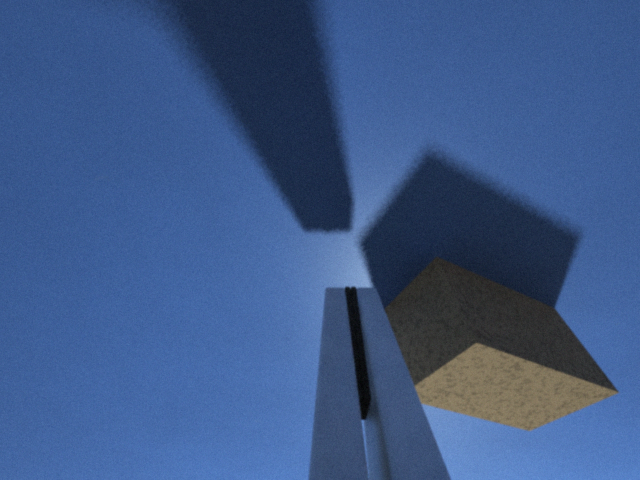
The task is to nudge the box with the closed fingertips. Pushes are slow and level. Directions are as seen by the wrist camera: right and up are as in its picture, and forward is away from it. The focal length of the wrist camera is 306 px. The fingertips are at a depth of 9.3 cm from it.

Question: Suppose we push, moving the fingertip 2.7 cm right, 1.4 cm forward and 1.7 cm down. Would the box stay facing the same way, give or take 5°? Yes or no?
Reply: No
